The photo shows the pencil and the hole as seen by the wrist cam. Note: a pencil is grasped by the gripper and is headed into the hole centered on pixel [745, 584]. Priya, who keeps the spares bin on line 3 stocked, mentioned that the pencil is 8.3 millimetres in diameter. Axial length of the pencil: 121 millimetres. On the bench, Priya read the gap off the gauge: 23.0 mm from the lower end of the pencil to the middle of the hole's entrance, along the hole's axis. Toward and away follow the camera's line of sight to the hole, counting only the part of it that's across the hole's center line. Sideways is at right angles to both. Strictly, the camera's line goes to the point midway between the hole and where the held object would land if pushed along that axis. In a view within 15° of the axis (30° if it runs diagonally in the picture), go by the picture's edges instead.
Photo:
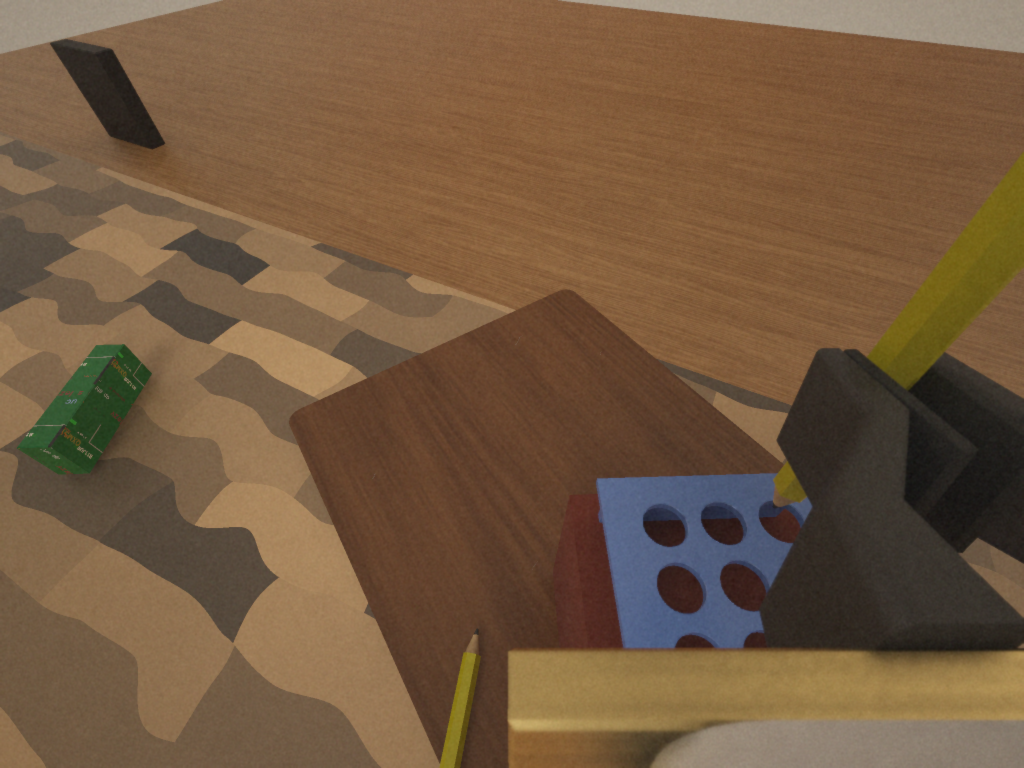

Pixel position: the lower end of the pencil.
(774,507)
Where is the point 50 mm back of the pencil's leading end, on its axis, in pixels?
(883,378)
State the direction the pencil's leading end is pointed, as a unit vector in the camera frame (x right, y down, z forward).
[0.06, 0.65, 0.76]
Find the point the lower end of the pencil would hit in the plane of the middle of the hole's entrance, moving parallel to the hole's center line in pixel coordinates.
(739,540)
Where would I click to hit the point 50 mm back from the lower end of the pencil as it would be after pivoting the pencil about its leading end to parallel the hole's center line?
(905,381)
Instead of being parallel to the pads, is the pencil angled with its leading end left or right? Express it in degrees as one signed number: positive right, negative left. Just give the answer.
4
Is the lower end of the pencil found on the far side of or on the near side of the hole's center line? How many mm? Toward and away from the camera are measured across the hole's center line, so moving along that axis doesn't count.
far side, 8.8 mm
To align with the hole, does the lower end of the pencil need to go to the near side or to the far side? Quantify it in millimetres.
near side, 8.8 mm
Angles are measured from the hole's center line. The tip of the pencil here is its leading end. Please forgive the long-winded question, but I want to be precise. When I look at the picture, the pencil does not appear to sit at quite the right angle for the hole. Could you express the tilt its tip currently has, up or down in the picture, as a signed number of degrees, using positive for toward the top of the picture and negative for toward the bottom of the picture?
-3°
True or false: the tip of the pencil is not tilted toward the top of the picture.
True
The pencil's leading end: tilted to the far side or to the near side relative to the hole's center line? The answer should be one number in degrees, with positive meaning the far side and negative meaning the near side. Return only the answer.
2
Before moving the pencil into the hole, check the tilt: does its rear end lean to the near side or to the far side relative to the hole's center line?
near side
